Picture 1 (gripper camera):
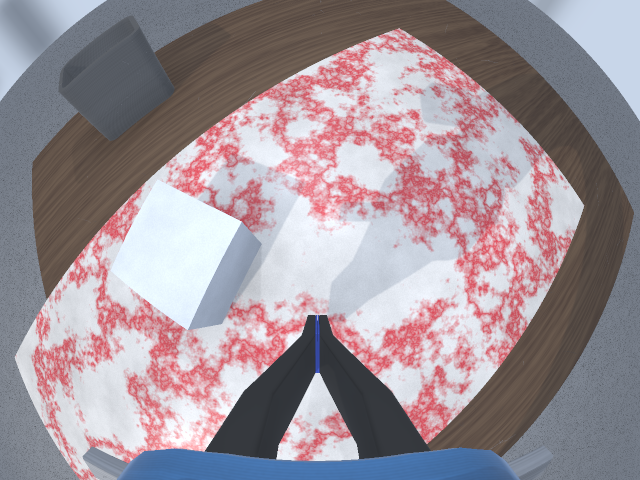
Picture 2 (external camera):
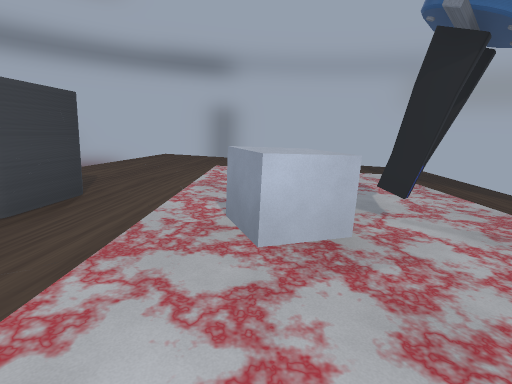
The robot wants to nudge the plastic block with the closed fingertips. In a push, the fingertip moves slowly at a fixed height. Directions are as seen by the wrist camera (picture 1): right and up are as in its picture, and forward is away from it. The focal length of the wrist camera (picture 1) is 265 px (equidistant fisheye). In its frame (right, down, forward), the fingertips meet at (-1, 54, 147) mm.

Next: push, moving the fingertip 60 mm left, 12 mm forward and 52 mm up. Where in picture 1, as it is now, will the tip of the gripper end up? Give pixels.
(222, 242)

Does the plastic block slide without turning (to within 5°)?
No

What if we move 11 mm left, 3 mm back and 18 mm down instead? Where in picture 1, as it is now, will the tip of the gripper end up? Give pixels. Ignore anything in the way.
(298, 361)
